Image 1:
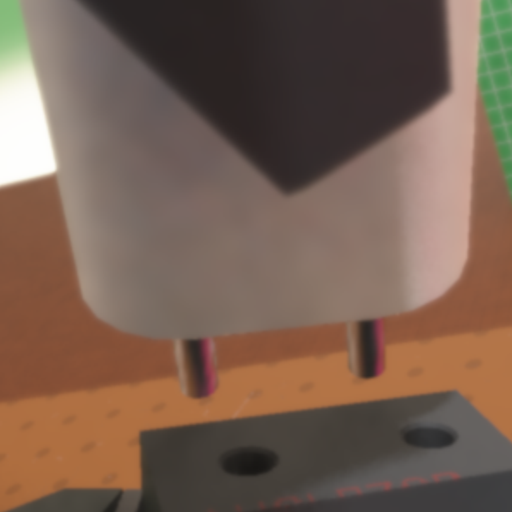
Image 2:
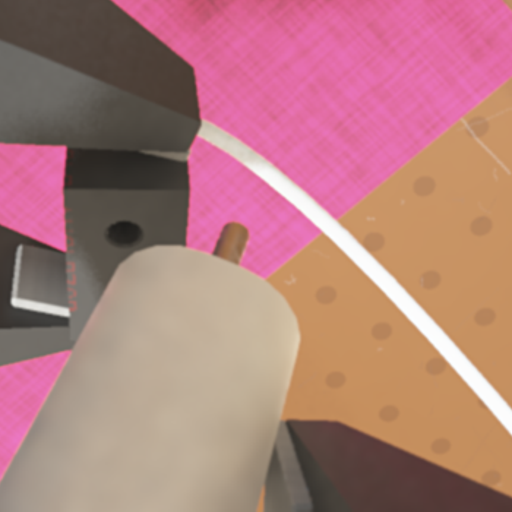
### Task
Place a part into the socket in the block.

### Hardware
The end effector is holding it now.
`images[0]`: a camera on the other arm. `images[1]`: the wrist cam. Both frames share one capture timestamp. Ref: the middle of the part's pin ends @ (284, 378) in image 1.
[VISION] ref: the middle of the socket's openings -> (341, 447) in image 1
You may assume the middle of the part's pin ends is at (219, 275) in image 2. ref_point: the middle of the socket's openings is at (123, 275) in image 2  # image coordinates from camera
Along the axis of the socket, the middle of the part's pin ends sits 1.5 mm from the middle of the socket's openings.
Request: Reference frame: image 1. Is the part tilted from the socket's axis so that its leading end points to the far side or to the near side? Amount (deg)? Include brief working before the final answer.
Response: If it were straight, the part would be seen about 67° from end-on
It's seen about 46° from end-on
Its back end leans 67 - 46 = 21° to the near side, so its leading end points to the far side
Answer: 21 degrees to the far side

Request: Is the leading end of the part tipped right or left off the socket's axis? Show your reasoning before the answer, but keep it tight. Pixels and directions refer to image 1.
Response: Leading end at (284, 378)
20 mm back along its center line: (273, 236)
If it were straight, that would be at (283, 207)
The difference has a component of 8.1 px left
At about 9.45 px/mm, that's 8.1 / 9.45 = 0.9 mm
Its back end leans asin(0.9 / 20) = 3° that way, so its leading end points right
Answer: right

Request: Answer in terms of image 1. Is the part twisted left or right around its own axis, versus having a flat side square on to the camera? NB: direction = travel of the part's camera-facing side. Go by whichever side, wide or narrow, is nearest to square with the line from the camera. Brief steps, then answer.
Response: Across its leading end, its midline runs from (181, 390) to (385, 366)
Square to the camera, that would run from (181, 387) to (385, 369)
So it's rolled about 2° right
Answer: right

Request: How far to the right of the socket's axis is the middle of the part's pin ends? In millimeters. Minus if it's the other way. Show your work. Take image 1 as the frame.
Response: Leading end at (284, 378), socket at (341, 447)
Gap along the axis ≈ 1.5 mm
Pushed straight in, it lands at (284, 390)
Its miss has a component of 56.4 px left
Scale that way ≈ 9.35 px/mm
Offset = 56.4 / 9.35 = 6.0 mm
Answer: -6.0

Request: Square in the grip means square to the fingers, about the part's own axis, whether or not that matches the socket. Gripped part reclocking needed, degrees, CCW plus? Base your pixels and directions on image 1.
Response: +12°

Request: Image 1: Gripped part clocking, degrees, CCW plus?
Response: -12°

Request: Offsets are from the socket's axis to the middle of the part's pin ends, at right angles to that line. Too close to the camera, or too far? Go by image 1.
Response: Too far.

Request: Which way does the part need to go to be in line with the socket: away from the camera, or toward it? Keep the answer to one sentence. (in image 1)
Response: It needs to go toward the camera.

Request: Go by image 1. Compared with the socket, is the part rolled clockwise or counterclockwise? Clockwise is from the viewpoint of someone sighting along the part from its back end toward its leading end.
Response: clockwise

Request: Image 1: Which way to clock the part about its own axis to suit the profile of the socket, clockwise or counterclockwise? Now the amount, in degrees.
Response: 10 degrees counterclockwise
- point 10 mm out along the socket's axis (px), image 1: (341, 354)
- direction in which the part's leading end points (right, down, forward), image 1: [0.03, 0.84, 0.55]
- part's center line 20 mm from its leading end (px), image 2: (184, 365)
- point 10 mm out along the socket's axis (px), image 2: (123, 326)
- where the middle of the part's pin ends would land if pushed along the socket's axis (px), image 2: (219, 268)

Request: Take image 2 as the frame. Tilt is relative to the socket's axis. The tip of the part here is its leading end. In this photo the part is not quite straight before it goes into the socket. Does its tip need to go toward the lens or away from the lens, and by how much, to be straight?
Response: Toward the lens, 10°

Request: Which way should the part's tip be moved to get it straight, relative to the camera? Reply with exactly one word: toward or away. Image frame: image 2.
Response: toward
